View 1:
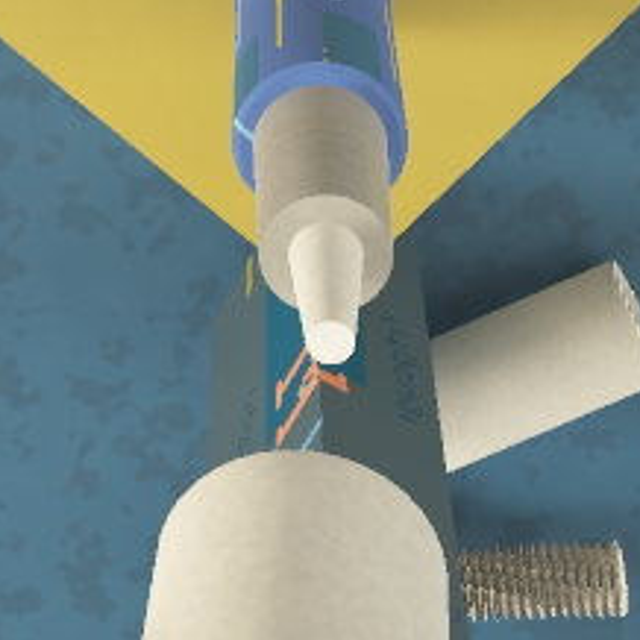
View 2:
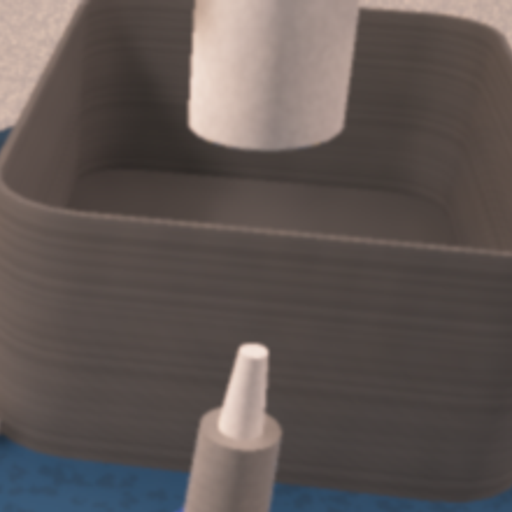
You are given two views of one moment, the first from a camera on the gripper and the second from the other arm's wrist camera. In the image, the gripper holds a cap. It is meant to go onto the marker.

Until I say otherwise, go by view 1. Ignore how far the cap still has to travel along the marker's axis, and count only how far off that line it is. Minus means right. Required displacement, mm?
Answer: -2.4 mm
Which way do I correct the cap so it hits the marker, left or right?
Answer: right
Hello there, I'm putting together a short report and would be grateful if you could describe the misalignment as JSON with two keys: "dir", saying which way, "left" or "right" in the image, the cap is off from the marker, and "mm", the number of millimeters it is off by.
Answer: {"dir": "left", "mm": 2.4}
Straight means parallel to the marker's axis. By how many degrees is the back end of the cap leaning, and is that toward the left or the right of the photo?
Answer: 4°, toward the left.
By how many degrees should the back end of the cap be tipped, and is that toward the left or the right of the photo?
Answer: 4°, toward the right.
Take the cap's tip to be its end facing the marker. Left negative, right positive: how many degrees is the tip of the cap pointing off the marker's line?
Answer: 4°
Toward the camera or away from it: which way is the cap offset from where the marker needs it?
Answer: Toward
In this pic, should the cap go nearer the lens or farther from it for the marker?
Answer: Farther
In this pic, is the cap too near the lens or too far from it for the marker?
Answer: Too near
